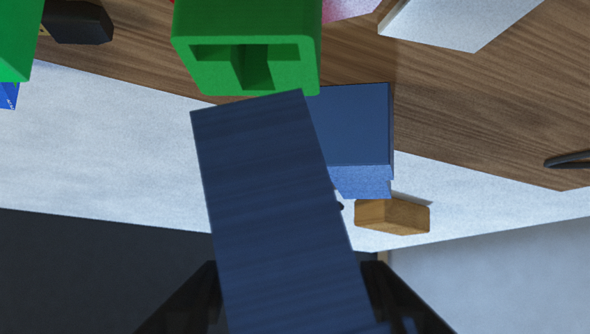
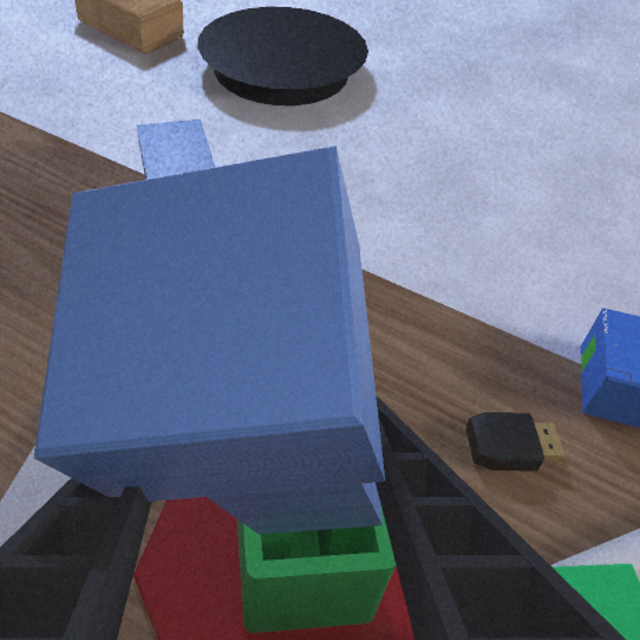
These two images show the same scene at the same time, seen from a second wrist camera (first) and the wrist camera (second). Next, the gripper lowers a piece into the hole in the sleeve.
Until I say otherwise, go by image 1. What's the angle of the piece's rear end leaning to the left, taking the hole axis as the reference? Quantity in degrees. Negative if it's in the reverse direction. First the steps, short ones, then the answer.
Leading end at (250, 130)
50 mm back along its center line: (289, 287)
If it were straight, that would be at (239, 301)
The difference has a component of 47.2 px to the right
At about 3.78 px/mm, that's 47.2 / 3.78 = 12.5 mm
Its rear end leans asin(12.5 / 50) = 14° that way, so its leading end points to the left
Answer: -14

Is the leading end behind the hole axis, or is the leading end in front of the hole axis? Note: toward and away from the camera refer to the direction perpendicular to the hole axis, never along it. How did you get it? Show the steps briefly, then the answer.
Image 1: leading end at (250, 130), hole at (251, 69)
Image 2: leading end at (316, 467), hole at (313, 500)
Let g be the gap along the axis, d the offset away from image 1's camera, and s the offset to the right in image 1
s ≈ 1.1 mm
In image 1 it looks 17.9 mm out along the axis: 0.9 g + 0.44 d = 17.9
In image 2 it looks 8.3 mm out along the axis: 0.46 g + 0.88 d - 0.11 s = 8.3
Solving: g = 20.4 mm, d = -1.1 mm
Answer: in front

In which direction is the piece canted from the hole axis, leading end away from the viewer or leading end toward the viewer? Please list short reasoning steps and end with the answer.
If it were straight, the piece would be seen about 70° from end-on
It's seen about 55° from end-on
Its rear end leans 70 - 55 = 15° toward the viewer, so its leading end points away from the viewer
Answer: away

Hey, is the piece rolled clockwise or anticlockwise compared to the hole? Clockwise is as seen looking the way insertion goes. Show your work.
Across its leading end, its midline runs from (200, 140) to (299, 119)
Matched to the hole, that would run from (201, 143) to (299, 116)
So it's rolled about 5° clockwise
Answer: clockwise
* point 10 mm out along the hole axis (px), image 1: (249, 98)
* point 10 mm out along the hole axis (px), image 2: (316, 483)
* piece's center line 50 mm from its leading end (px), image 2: (272, 403)
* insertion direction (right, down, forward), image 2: [-0.04, 0.70, 0.71]
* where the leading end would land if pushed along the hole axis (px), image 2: (309, 503)
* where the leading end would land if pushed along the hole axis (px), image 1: (255, 67)

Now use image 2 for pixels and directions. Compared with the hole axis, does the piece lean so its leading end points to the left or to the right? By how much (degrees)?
right, 13°
